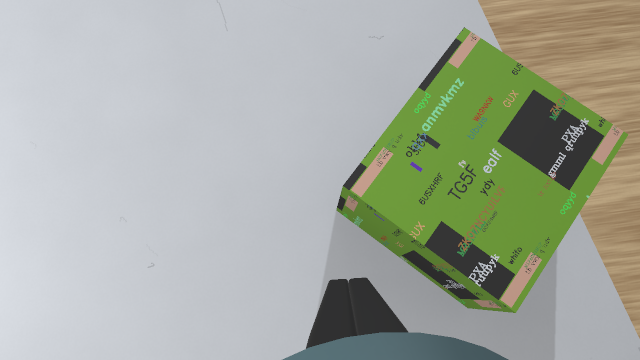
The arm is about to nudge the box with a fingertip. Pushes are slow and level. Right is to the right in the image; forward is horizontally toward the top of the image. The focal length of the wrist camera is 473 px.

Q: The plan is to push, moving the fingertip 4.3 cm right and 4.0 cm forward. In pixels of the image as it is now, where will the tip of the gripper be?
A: (488, 157)

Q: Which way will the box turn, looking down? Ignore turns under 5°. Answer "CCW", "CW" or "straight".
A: straight
